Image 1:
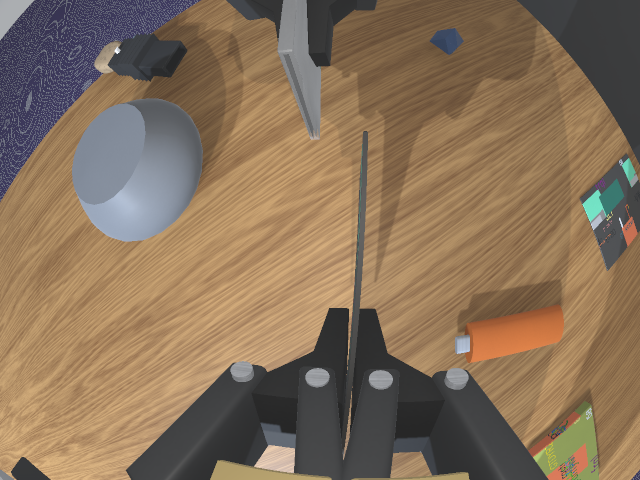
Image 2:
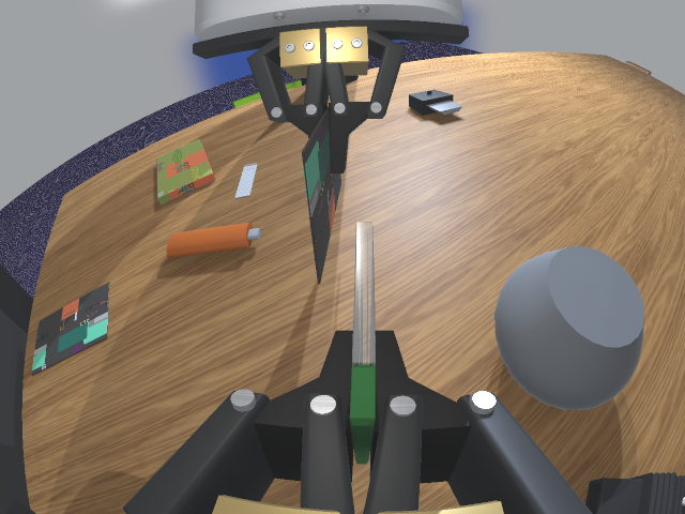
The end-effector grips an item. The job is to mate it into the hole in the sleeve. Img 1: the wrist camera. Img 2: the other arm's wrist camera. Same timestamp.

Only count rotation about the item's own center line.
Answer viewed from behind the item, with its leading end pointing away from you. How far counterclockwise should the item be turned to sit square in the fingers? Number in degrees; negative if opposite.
-0.1
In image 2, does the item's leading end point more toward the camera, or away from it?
Toward
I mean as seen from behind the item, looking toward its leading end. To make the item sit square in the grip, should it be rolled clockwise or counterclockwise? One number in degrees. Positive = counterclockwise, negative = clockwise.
-0.1
